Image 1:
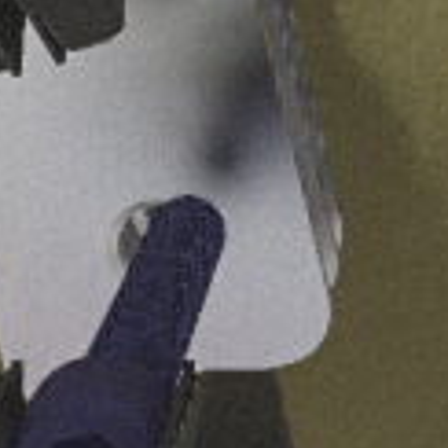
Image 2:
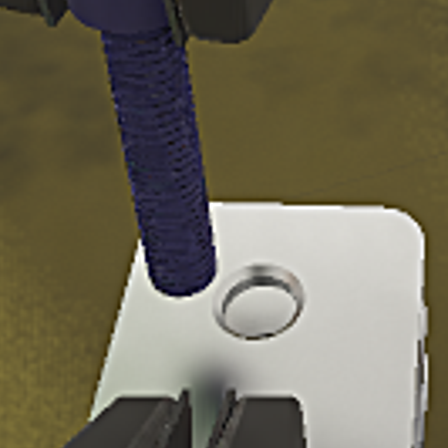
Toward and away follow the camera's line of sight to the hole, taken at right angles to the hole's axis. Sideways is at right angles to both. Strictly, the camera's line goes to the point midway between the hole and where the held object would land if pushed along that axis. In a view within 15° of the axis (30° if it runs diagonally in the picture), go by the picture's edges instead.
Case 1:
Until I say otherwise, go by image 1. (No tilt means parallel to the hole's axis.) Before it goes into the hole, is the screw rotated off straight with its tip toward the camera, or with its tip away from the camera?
It's rotated with its tip toward the camera.
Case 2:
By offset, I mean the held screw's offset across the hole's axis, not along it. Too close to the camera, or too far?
Too close.
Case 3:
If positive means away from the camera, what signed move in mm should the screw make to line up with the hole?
+8.0 mm
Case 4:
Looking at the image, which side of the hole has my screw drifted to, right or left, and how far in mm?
Right, 2.1 mm
